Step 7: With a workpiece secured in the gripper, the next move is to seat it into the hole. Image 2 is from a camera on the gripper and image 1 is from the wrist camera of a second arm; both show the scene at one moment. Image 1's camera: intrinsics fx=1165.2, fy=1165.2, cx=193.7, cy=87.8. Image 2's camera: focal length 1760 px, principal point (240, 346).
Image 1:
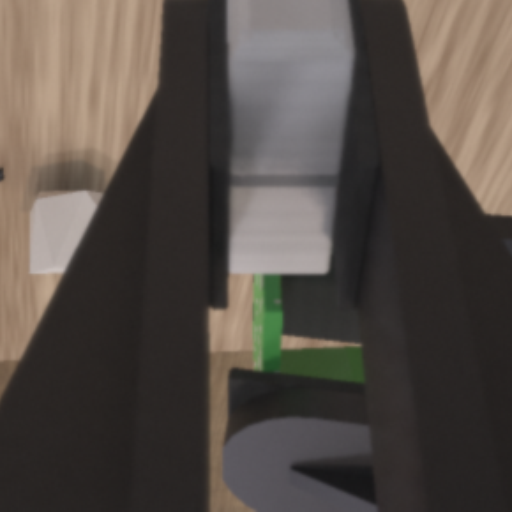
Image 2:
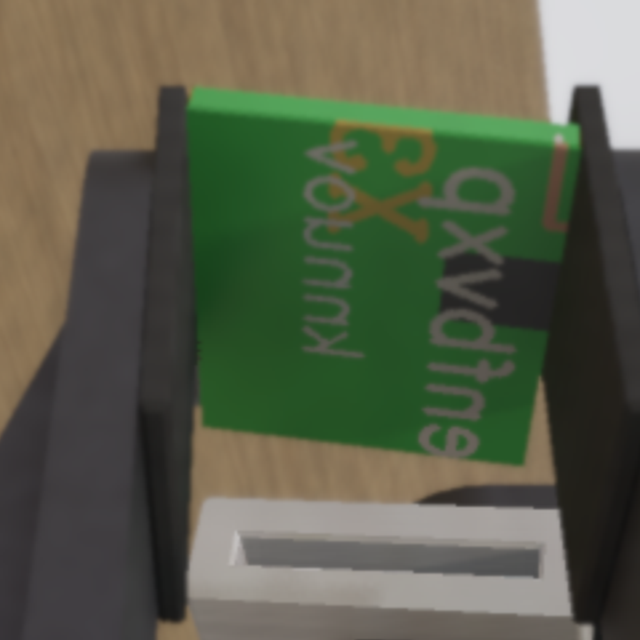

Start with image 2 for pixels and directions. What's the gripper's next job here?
Swing the workpiece's rear end 9° left and 2° to the far side, pivoting on its leading end. Then push it straight in.
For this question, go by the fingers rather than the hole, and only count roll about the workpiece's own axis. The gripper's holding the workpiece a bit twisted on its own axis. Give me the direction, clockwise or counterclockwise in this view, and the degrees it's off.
Clockwise, 9°
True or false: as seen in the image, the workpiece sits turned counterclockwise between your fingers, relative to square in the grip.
False
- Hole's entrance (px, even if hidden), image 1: (272, 150)
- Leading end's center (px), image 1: (268, 233)
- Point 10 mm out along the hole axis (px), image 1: (269, 206)
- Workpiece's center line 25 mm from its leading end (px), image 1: (264, 369)
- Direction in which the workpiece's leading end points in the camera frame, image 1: [-0.02, -0.79, -0.61]
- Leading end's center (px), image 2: (362, 437)
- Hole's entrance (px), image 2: (384, 554)
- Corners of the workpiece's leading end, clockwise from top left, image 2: (206, 407), (525, 446), (523, 469), (201, 429)
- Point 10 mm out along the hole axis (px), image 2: (370, 479)
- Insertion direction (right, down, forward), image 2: [0.17, 0.66, 0.73]
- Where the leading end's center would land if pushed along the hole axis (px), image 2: (384, 554)
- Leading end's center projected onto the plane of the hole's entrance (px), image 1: (272, 150)
